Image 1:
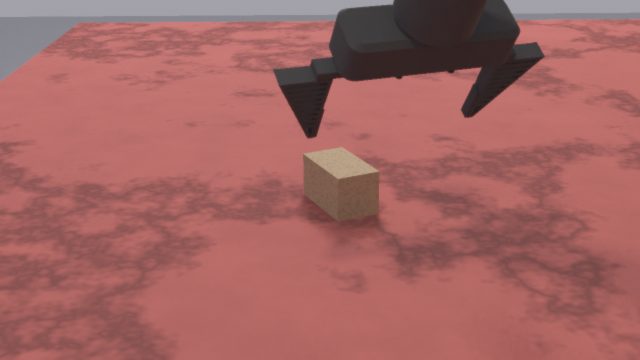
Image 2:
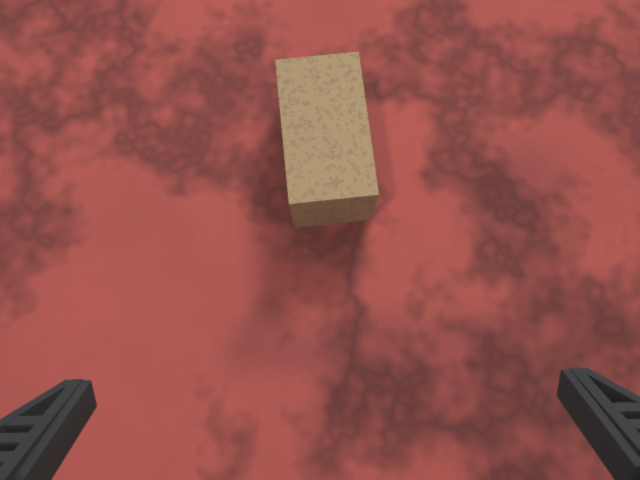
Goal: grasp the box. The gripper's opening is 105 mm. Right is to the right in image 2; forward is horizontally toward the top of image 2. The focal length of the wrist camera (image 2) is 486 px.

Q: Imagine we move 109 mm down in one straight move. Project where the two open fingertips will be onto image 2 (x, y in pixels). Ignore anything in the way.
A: [207, 376] and [443, 370]

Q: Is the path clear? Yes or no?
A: No
